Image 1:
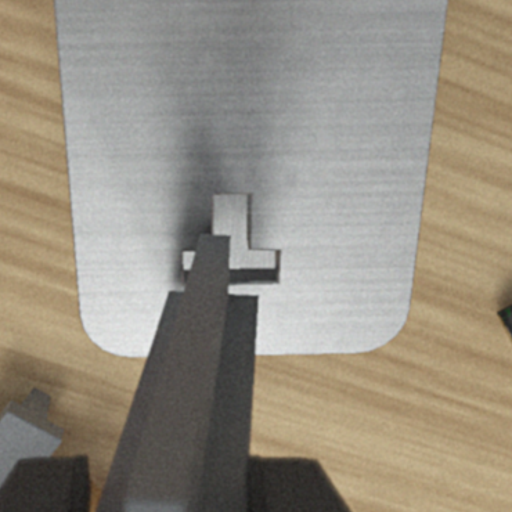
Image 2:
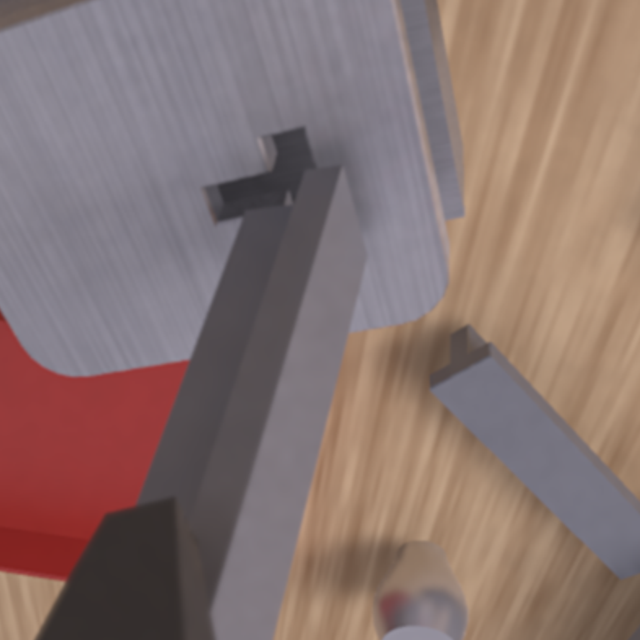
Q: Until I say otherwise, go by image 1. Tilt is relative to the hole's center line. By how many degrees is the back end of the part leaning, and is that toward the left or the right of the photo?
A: 5°, toward the left.
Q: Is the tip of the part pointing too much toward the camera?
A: No
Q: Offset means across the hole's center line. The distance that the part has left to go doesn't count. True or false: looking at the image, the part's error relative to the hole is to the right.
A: False
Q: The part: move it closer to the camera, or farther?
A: Closer
